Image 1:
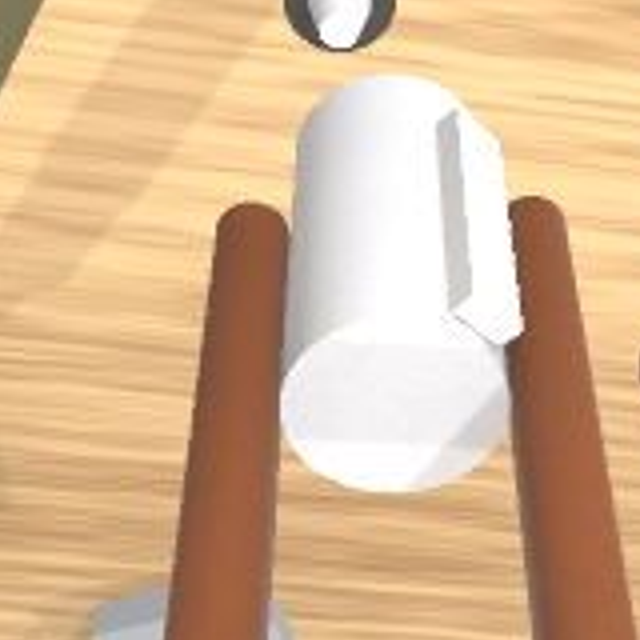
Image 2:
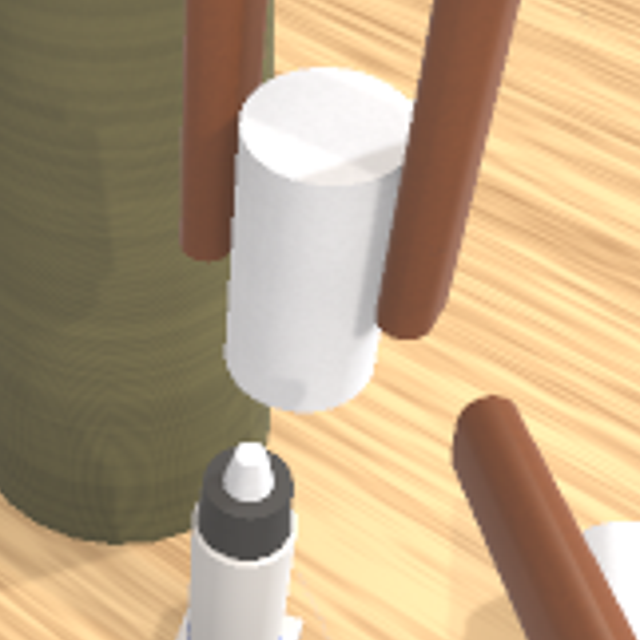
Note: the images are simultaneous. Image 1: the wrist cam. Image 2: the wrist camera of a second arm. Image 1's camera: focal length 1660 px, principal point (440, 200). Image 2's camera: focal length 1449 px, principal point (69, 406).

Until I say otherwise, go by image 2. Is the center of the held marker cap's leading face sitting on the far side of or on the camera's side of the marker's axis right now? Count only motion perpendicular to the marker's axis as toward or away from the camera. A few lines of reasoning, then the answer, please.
Image 2: leading end at (299, 355), marker at (250, 453)
Image 1: leading end at (389, 153), marker at (339, 31)
Let g be the gap along the axis, d the offset away from image 2's camera, and s the offset to the right in image 2
s ≈ 4.5 mm
In image 2 it looks 11.9 mm out along the axis: 0.59 g + 0.81 d - 0.02 s = 11.9
In image 1 it looks 10.9 mm out along the axis: 0.48 g - 0.8 d - 0.37 s = 10.9
Solving: g = 23.0 mm, d = -1.9 mm
Answer: camera's side
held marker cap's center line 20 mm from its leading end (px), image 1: (392, 285)
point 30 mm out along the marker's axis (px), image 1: (334, 195)
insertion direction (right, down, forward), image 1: [-0.04, -0.56, 0.83]
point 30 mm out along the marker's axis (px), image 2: (265, 299)
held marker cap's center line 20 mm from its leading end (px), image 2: (314, 234)
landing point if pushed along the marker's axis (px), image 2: (284, 470)
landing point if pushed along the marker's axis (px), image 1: (386, 32)
